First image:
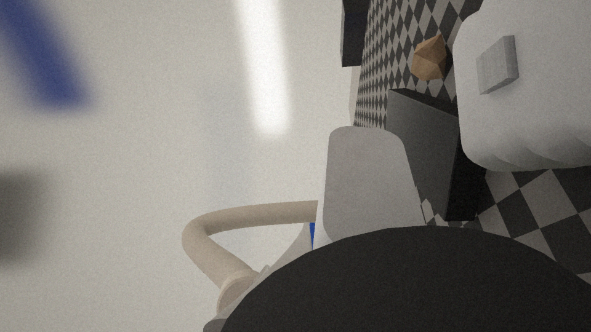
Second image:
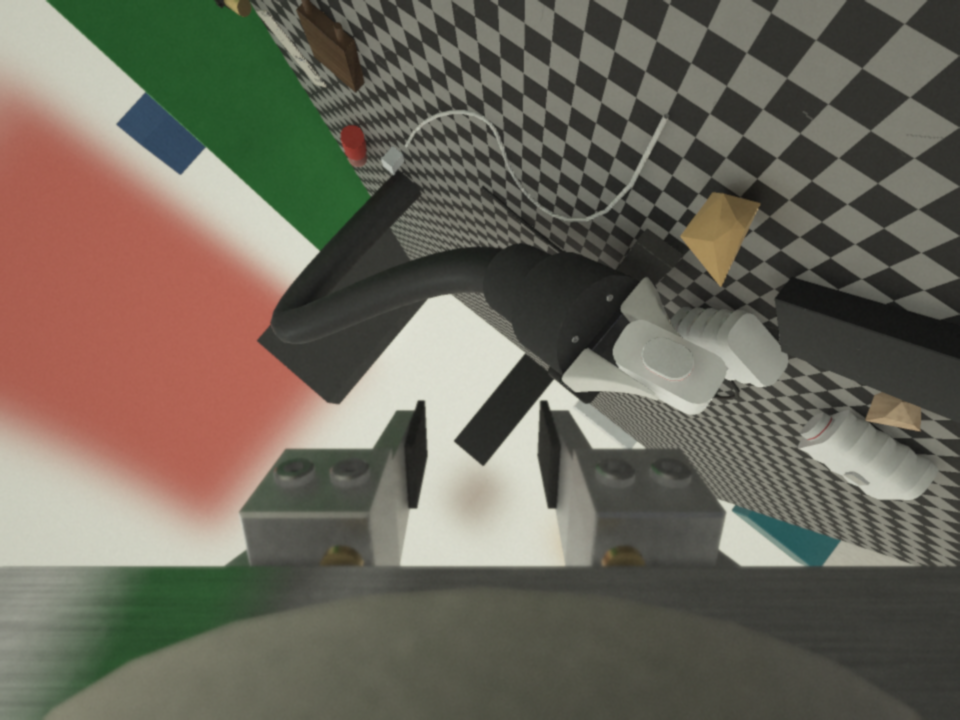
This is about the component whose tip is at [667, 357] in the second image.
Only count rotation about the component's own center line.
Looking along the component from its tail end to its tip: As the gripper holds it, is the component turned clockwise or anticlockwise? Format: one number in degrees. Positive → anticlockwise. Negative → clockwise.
-8
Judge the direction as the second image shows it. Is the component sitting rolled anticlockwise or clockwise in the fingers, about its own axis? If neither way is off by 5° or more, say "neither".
Anticlockwise
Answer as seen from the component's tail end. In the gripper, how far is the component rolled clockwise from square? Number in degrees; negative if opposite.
8
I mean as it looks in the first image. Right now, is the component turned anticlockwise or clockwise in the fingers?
Clockwise
